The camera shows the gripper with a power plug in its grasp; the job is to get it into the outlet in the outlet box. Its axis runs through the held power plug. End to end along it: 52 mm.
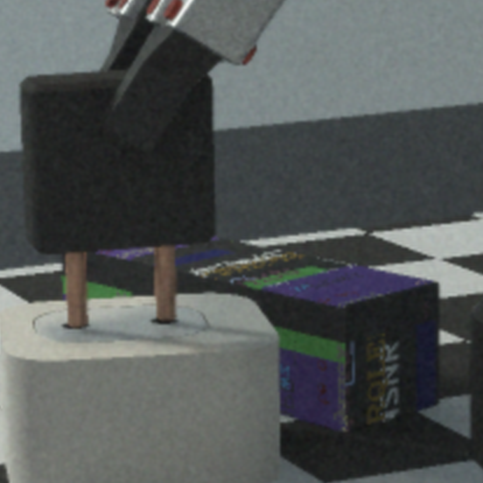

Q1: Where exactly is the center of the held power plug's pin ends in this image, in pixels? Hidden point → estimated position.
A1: (122,322)
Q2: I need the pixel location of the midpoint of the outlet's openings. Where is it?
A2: (120,323)
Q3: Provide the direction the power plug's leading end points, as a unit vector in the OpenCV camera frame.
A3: [0.05, 0.97, 0.23]
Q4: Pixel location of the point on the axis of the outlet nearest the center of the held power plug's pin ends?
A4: (120,318)
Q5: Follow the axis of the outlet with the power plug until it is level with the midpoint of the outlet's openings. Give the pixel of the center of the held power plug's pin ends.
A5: (122,326)
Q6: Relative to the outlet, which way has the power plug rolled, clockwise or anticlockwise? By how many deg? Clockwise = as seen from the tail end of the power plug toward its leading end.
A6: 5.4 degrees anticlockwise
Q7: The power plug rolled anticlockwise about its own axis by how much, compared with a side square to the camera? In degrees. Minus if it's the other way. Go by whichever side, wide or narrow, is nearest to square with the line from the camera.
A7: 11.3
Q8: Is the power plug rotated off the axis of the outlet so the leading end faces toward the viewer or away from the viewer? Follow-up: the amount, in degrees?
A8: 0.0 degrees
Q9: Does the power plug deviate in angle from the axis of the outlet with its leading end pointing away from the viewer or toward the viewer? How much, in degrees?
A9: 0.0 degrees
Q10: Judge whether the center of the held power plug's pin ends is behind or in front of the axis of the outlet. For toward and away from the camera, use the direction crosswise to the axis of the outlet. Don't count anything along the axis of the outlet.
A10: In front
